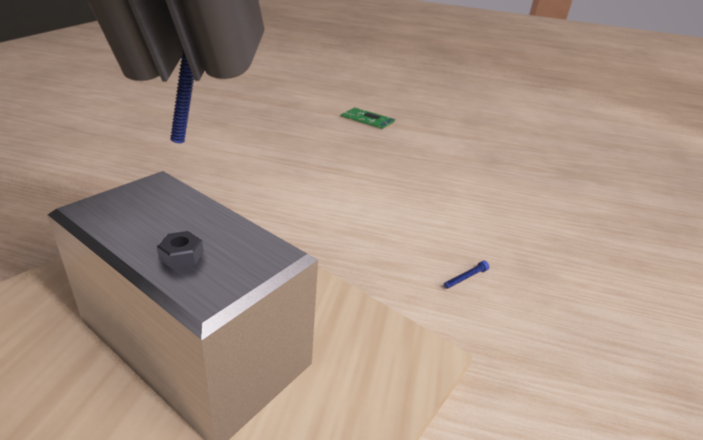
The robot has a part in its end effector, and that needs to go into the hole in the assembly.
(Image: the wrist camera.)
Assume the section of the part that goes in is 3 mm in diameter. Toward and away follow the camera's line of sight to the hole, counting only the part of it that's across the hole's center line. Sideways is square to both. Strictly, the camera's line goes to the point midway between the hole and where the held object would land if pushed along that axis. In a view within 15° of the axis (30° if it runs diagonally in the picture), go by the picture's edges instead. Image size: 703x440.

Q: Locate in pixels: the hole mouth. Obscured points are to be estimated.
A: (179,241)
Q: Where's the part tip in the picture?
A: (177,140)
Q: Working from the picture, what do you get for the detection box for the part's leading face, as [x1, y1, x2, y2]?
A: [169, 137, 184, 143]
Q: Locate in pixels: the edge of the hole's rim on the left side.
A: (170,243)
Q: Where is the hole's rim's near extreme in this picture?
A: (180,246)
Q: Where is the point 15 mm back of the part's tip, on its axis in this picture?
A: (187,70)
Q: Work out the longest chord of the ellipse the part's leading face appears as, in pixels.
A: 15 px
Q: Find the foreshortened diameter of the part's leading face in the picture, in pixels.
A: 6 px
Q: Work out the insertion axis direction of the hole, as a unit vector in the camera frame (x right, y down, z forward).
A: [-0.09, 0.83, 0.55]
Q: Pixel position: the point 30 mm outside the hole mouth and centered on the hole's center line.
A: (162,122)
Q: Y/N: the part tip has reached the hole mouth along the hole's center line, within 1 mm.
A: no
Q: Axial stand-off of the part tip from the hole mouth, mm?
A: 26.3 mm
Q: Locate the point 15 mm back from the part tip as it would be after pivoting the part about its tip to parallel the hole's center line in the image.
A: (167,67)
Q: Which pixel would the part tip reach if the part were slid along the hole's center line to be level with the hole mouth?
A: (190,242)
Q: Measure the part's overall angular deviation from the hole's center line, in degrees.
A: 14 deg
